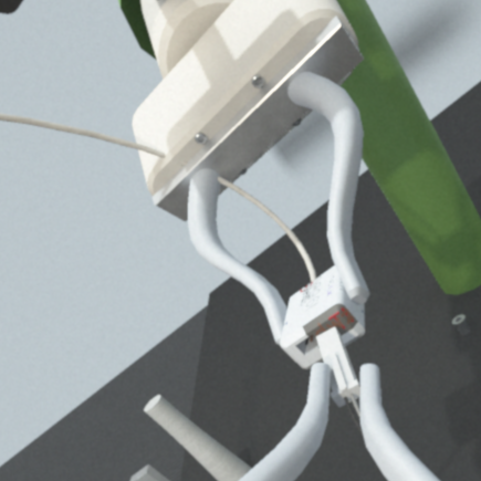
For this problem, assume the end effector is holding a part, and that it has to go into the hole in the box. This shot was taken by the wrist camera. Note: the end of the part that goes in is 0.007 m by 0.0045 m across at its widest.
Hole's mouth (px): (308, 345)
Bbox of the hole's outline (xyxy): [295, 334, 322, 355]
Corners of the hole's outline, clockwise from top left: (295, 345), (312, 334), (322, 344), (304, 355)
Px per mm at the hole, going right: 2.9
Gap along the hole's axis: 2.1 mm
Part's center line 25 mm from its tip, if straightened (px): (324, 383)
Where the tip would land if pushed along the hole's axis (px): (328, 332)
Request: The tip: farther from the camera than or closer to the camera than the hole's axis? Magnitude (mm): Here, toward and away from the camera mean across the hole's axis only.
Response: Closer, 6.1 mm
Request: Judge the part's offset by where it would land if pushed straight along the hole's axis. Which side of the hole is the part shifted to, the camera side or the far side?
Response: The camera side, 6.1 mm.
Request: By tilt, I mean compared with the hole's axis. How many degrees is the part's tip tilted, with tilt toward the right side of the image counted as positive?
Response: -14°
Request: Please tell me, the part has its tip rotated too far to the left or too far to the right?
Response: Too far to the left.
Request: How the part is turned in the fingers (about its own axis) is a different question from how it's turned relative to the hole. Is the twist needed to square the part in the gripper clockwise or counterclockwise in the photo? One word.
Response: clockwise
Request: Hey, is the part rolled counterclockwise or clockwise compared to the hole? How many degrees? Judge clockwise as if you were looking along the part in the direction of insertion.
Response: Clockwise, 11°
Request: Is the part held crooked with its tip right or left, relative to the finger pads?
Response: Left
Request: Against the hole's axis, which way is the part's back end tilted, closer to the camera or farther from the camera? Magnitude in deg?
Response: Farther, 3°
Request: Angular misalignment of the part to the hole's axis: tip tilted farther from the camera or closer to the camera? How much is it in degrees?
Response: Closer, 3°
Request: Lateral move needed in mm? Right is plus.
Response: -6.3 mm
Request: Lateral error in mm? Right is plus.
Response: 6.3 mm
